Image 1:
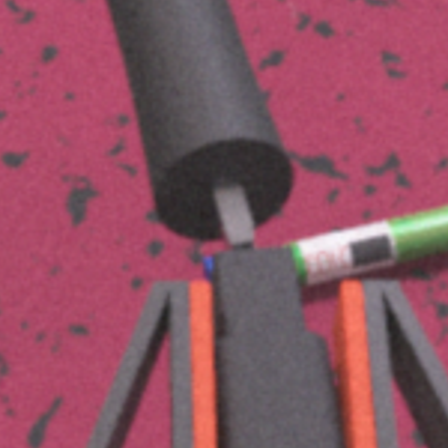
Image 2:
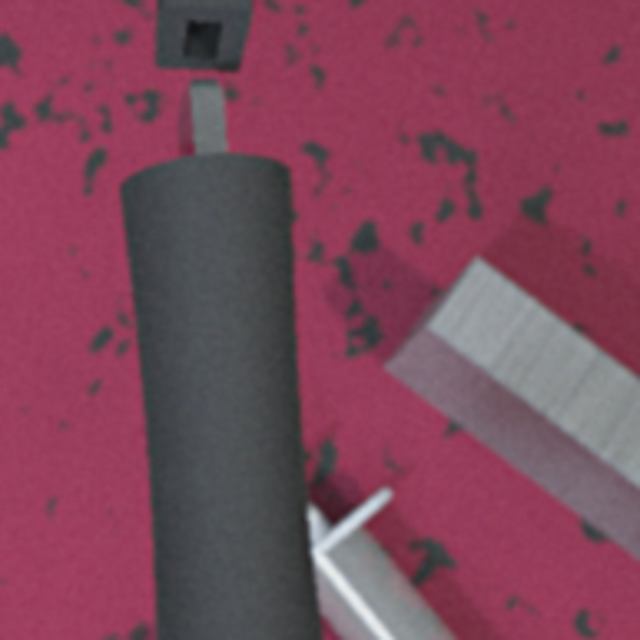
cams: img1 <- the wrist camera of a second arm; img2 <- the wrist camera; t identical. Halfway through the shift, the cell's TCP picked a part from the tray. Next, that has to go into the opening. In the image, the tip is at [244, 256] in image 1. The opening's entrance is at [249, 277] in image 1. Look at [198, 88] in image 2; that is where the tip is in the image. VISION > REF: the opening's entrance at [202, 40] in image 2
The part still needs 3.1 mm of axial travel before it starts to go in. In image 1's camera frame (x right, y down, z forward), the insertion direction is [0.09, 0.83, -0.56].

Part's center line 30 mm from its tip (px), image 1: [172, 20]
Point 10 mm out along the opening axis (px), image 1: [234, 180]
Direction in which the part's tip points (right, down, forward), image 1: [0.19, 0.74, -0.64]
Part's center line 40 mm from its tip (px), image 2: [236, 605]
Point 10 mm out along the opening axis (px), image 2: [199, 162]
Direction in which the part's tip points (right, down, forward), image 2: [-0.07, -0.99, 0.08]
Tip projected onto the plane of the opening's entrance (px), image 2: [199, 51]
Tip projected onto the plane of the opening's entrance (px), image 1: [249, 286]
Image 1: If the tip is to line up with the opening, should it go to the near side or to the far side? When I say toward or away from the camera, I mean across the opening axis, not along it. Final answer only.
Near side
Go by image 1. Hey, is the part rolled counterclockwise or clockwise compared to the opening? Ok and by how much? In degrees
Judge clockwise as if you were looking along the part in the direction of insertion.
Clockwise, 6.4°
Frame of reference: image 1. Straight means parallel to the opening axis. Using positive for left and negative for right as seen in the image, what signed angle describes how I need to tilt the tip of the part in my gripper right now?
6.9°
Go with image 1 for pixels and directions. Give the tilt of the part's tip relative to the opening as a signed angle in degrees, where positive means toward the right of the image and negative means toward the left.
+6.9°
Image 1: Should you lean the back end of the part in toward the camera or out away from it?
toward
